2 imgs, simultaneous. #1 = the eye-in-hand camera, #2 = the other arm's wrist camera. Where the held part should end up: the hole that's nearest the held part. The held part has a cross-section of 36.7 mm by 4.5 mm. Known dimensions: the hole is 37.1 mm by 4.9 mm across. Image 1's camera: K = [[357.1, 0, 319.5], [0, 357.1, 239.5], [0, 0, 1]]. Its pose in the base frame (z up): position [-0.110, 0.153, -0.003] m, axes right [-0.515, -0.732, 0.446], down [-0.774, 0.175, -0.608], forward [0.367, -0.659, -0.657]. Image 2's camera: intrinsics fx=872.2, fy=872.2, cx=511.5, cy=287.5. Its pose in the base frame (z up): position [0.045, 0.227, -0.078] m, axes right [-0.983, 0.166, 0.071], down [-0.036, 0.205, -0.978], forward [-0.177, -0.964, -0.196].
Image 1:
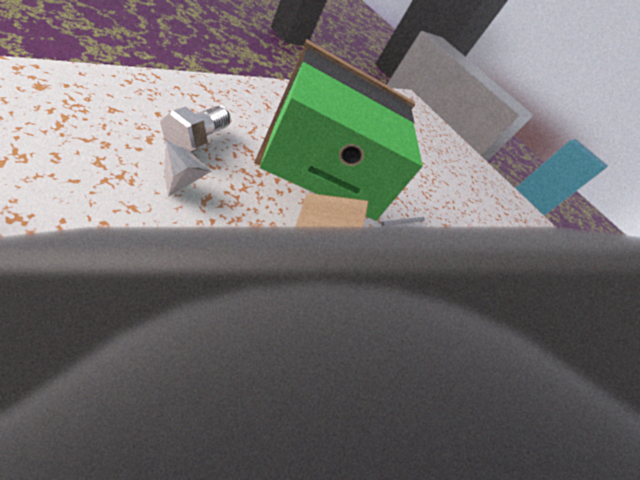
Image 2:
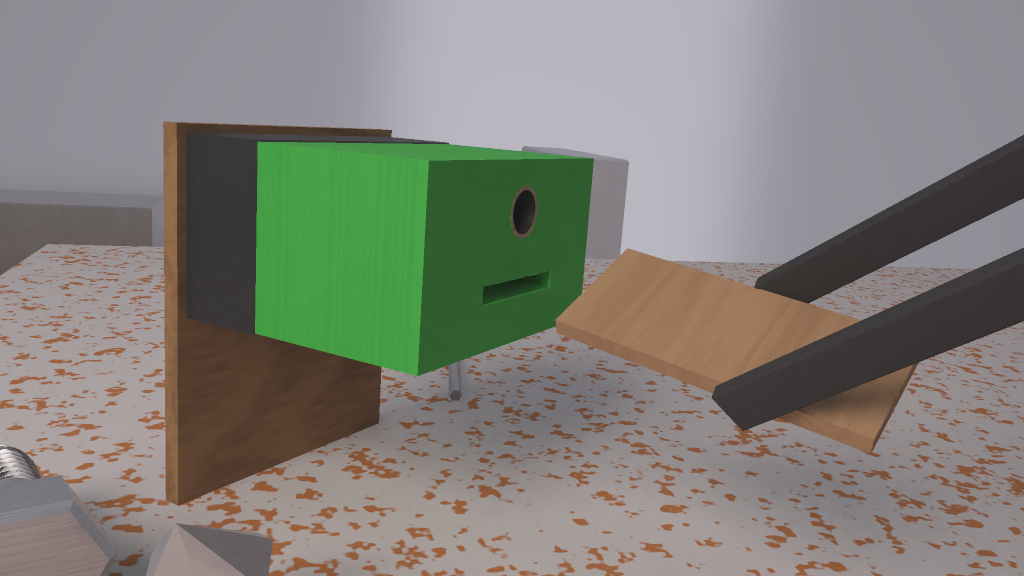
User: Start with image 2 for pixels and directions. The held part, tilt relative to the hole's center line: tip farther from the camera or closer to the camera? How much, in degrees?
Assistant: Farther, 2°

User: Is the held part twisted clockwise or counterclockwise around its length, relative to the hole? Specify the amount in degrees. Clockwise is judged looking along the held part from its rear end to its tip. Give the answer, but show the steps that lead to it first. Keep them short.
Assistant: Across its tip, its midline runs from (592,282) to (593,295)
Matched to the hole, that would run from (594,280) to (591,296)
So it's rolled about 27° counterclockwise
=> Counterclockwise, 27°

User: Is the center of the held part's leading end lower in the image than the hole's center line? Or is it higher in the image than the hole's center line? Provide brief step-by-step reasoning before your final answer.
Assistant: Tip at (593,288), hole at (518,287)
Gap along the axis ≈ 22.6 mm
Pushed straight in, it lands at (521,275)
Its miss has a component of 11.7 px up in the image
Scale that way ≈ 3.51 px/mm
Offset = 11.7 / 3.51 = 3.3 mm
=> Higher
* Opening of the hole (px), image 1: (334,180)
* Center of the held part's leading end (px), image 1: (336,199)
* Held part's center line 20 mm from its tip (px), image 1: (330,224)
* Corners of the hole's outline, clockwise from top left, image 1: (310,165), (361,189), (357,194), (307,171)
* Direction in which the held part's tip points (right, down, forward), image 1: [0.20, -0.75, 0.63]
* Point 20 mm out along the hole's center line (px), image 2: (581,299)
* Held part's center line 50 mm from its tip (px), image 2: (768,349)
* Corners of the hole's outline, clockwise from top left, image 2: (484,287), (550,271), (549,287), (483,305)
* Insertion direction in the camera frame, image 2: [-0.86, -0.16, 0.49]
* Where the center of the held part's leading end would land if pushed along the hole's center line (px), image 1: (338,177)

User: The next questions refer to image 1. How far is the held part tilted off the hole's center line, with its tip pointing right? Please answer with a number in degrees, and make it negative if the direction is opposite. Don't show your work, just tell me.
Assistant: 7

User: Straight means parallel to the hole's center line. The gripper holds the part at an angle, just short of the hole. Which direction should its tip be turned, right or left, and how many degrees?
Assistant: Left, 7 degrees
